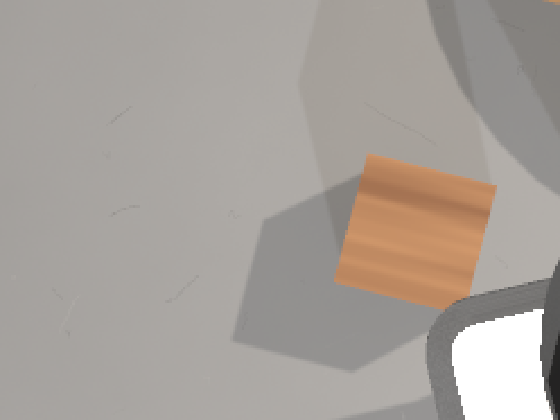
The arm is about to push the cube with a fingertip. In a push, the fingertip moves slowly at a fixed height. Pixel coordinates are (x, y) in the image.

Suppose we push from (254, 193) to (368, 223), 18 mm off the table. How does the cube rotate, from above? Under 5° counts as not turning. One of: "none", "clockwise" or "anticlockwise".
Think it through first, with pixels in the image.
In the image, it goes mostly right.
The center of mass is at (418, 236).
The push's line passes through the center of mass.
Pushing right, through the center of mass, slides it with almost no turn.
Answer: none
